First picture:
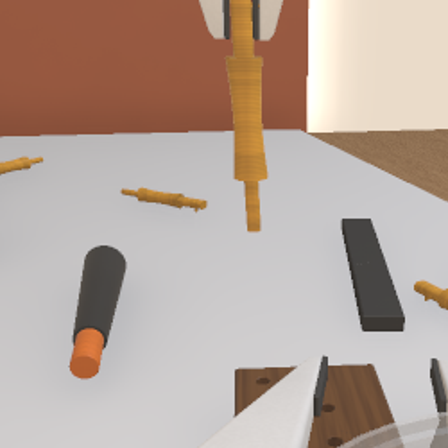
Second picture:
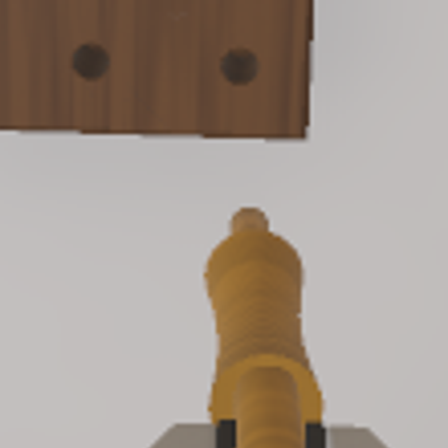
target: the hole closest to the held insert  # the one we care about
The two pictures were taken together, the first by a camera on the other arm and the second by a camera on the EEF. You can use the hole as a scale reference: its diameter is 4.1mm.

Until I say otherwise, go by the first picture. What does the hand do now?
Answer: Swing the held insert's rear end 2° right, pivoting on its tip. Move the held insert 1 mm right and 4 mm toward the camera. Then slide it straight in.
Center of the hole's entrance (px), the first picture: (262, 380)
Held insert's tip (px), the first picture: (254, 230)
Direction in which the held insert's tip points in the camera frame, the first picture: [-0.01, 0.90, 0.43]
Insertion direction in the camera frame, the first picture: [-0.05, 0.89, 0.44]
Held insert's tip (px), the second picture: (249, 224)
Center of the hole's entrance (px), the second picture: (240, 66)
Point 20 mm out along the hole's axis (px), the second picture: (238, 114)
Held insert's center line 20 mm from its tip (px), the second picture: (256, 302)
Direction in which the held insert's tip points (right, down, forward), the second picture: [-0.01, -0.39, 0.92]
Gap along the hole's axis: 43 mm
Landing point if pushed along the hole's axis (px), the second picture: (251, 105)
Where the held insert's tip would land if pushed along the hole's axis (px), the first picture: (257, 373)
